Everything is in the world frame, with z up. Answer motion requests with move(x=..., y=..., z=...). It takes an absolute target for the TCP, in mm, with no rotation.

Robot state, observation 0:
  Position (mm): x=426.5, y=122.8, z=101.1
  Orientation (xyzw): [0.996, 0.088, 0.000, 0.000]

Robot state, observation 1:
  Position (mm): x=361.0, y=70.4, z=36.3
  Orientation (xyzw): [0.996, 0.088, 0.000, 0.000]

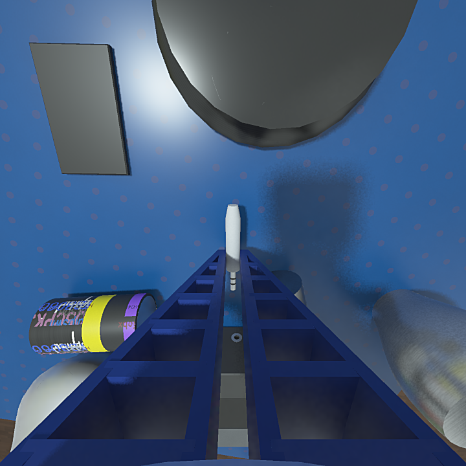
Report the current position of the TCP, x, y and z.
x=361.0, y=70.4, z=36.3

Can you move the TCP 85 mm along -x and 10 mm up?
move(x=276.0, y=70.4, z=46.3)

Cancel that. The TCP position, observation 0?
x=426.5, y=122.8, z=101.1
